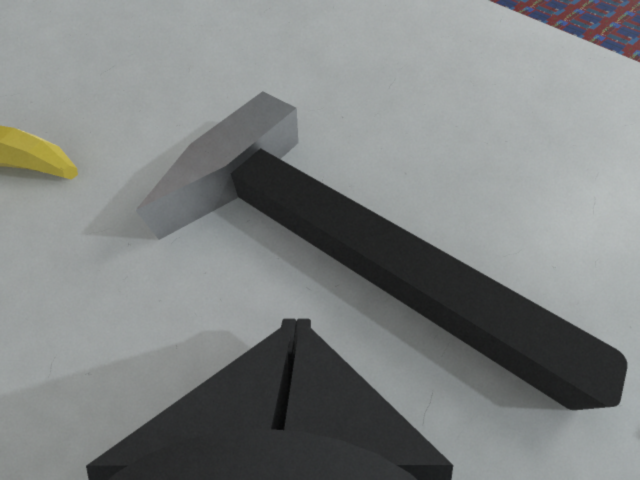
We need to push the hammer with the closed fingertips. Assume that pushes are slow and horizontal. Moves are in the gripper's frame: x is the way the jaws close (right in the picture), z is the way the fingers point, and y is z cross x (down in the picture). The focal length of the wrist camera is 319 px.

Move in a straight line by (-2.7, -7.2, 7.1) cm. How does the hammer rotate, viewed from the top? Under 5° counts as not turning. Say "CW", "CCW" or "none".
CCW

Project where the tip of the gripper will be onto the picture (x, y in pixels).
(256, 161)

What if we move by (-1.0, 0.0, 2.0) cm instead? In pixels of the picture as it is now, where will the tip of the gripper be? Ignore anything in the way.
(278, 316)

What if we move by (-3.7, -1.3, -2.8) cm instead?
(174, 347)

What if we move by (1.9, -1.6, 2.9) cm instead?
(337, 279)

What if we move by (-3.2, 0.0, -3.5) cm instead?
(184, 400)
